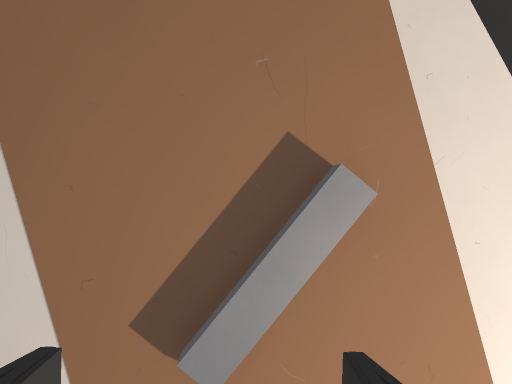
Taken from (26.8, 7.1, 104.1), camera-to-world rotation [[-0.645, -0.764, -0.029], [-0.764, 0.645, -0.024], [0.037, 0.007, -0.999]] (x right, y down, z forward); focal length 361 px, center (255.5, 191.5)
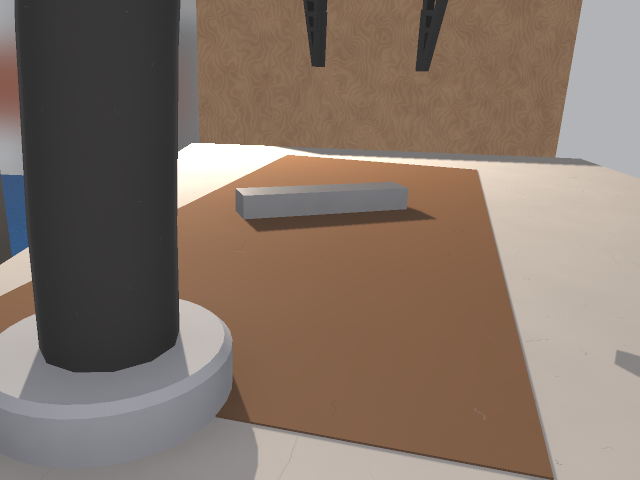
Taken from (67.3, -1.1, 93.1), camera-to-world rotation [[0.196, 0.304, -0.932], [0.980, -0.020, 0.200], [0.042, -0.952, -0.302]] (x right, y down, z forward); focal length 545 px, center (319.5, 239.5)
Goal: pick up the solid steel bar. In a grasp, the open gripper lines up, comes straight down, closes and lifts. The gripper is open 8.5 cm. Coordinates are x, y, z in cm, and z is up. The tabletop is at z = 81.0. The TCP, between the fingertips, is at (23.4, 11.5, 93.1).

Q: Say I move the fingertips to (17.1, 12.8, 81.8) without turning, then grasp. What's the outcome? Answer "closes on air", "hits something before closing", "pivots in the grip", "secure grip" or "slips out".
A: hits something before closing
